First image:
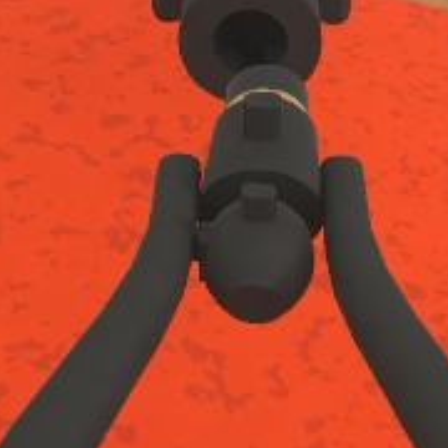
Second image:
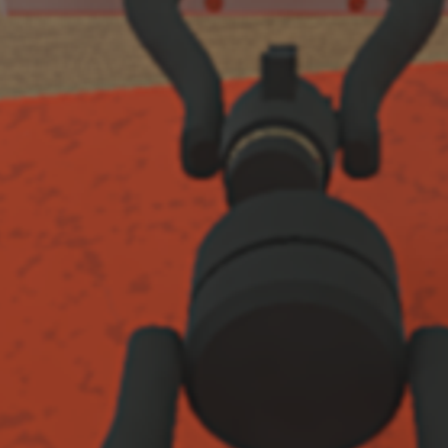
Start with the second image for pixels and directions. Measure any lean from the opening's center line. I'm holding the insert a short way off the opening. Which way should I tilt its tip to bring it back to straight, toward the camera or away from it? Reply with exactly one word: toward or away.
away
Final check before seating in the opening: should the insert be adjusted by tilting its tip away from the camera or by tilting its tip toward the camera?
It should be adjusted by tilting its tip 9° away from the camera.
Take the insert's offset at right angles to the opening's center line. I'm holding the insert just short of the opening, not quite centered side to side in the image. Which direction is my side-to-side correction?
Rightward.
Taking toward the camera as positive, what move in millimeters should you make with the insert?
-1.3 mm
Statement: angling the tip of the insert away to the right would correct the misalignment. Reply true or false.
true
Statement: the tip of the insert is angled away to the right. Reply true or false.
false
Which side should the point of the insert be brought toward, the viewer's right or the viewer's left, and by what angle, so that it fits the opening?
The viewer's right, 2°
